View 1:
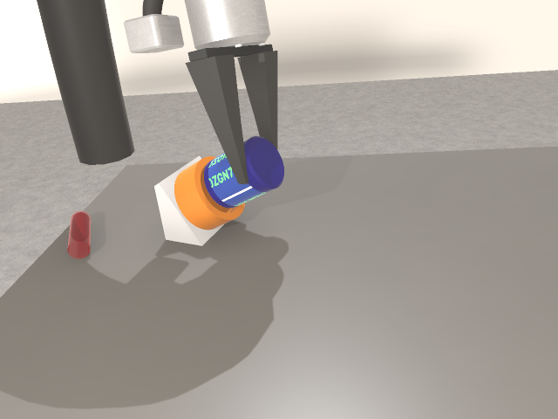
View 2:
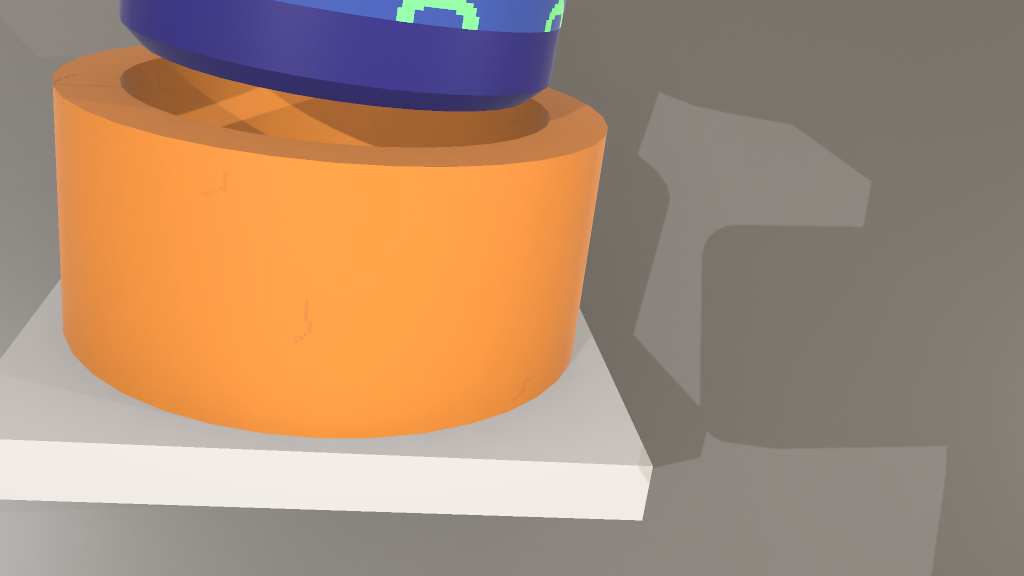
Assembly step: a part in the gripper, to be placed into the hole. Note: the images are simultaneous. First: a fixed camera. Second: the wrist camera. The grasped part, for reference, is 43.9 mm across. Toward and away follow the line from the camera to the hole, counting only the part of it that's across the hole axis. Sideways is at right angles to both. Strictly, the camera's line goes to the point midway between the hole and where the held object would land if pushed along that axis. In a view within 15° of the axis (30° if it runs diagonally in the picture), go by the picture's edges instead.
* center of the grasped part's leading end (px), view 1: (222, 184)
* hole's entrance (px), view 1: (221, 187)
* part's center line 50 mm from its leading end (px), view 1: (265, 162)
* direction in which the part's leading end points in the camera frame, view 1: [-0.73, 0.31, 0.60]
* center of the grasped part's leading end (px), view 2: (341, 63)
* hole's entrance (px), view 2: (342, 91)
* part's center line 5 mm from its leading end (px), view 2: (346, 15)
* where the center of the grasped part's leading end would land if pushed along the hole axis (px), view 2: (339, 94)
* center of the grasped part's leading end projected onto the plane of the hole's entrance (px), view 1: (220, 185)
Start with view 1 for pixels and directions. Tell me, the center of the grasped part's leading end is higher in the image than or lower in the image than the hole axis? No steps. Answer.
higher
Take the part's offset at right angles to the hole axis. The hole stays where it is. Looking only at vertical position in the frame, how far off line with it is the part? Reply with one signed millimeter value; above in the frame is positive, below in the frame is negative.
+2 mm
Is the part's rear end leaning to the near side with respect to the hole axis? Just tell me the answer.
yes
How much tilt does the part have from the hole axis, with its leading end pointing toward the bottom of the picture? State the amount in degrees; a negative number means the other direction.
-1
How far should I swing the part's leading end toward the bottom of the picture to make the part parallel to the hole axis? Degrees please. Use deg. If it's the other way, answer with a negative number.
1
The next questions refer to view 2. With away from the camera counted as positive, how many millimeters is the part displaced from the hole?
-2 mm
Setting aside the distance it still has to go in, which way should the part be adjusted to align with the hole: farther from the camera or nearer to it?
Farther
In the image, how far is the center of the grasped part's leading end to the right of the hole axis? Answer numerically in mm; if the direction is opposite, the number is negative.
0
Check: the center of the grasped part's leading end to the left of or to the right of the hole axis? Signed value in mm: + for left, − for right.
0
